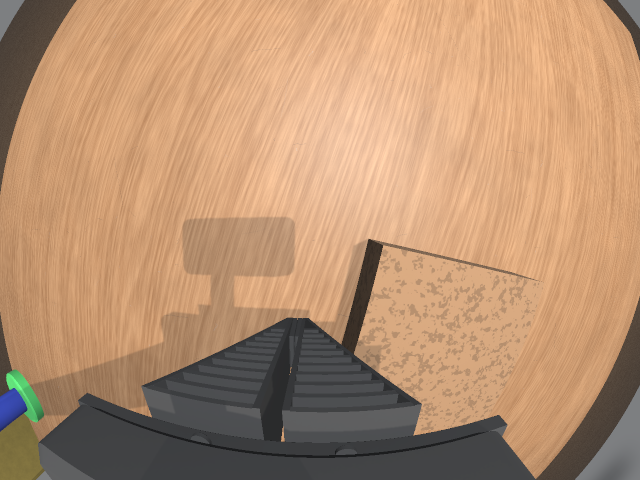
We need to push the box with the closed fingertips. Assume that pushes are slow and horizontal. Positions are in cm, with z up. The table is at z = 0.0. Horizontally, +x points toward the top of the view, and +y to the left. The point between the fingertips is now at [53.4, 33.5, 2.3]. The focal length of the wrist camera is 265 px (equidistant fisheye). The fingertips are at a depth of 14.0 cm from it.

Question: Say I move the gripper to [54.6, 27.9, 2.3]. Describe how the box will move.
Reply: It slides, and turns clockwise by about 15° (seen from above).

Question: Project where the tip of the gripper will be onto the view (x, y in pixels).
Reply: [399, 309]

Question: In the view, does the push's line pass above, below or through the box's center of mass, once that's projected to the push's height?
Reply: Above it
